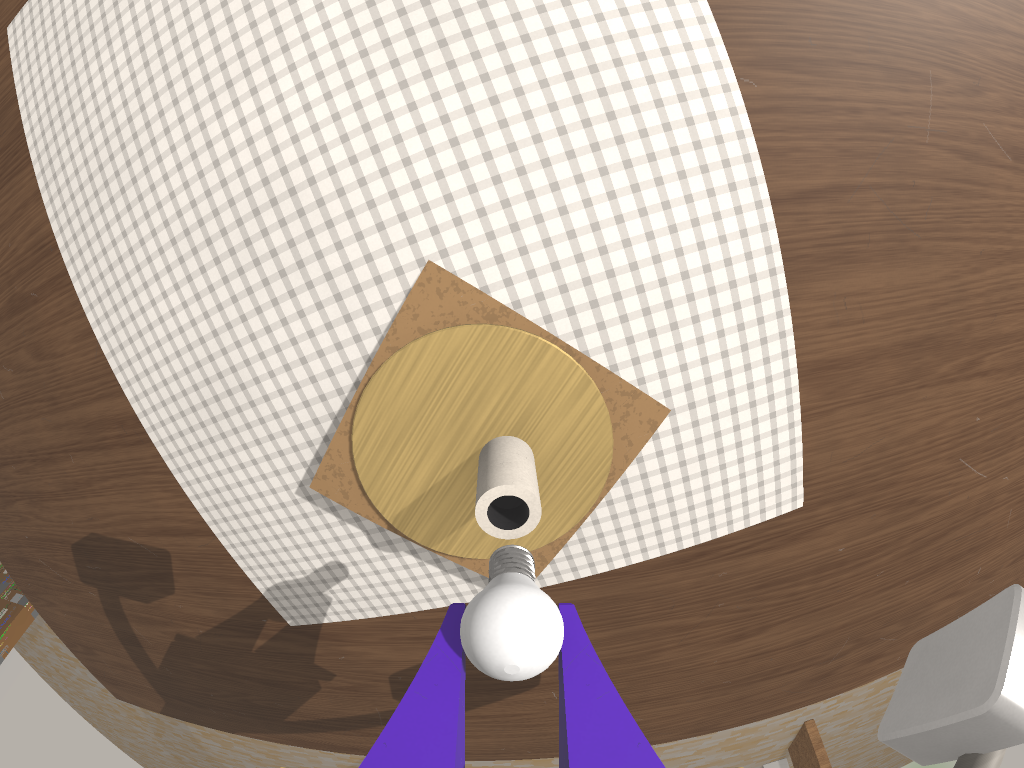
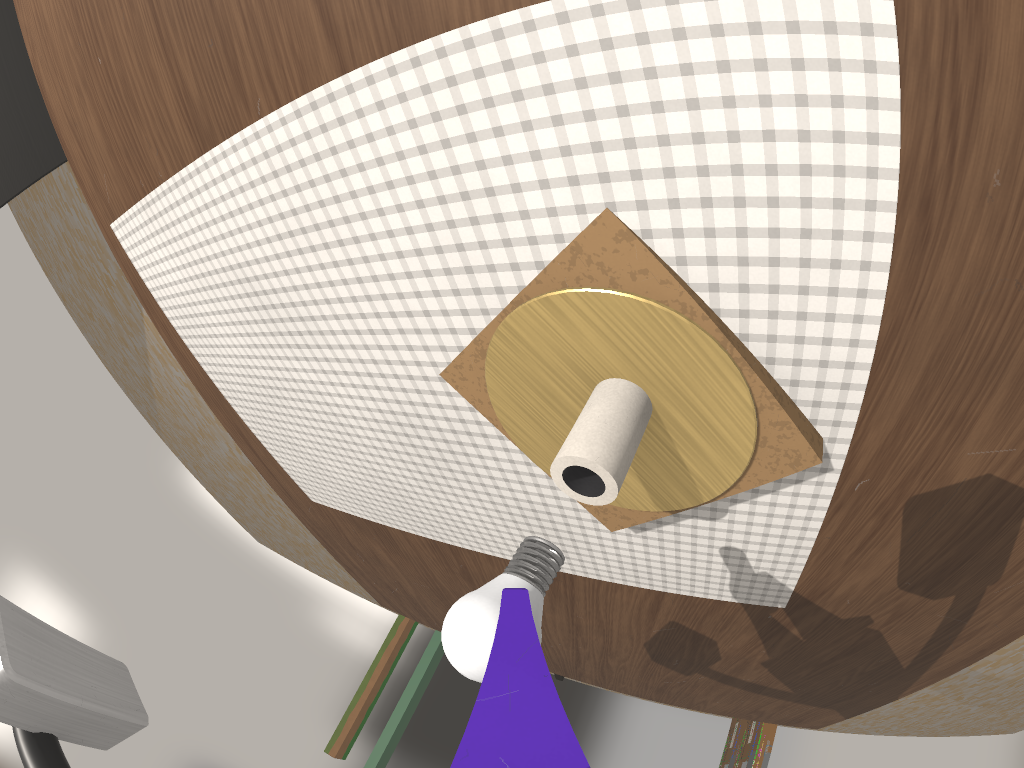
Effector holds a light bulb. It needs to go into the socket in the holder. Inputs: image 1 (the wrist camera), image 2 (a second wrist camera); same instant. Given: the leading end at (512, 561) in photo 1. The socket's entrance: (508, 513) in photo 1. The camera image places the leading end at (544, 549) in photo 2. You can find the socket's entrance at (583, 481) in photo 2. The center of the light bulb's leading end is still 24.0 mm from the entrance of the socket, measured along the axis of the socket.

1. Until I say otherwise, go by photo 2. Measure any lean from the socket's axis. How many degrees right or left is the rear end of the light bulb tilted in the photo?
2° left.
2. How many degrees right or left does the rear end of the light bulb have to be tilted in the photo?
2° right.
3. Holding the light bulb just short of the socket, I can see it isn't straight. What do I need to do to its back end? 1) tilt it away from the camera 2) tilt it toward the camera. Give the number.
2
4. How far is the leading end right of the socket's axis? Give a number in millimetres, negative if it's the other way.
-0.7
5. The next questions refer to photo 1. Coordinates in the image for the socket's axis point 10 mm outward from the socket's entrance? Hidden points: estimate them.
(509, 532)
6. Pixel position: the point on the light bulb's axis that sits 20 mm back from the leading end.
(512, 613)
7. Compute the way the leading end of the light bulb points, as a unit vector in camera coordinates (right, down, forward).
[0.00, -0.29, 0.96]
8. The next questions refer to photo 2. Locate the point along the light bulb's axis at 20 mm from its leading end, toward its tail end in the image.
(504, 615)
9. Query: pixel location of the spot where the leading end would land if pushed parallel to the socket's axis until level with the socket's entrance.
(581, 479)
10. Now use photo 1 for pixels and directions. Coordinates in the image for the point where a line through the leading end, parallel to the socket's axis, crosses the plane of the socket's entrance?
(509, 511)
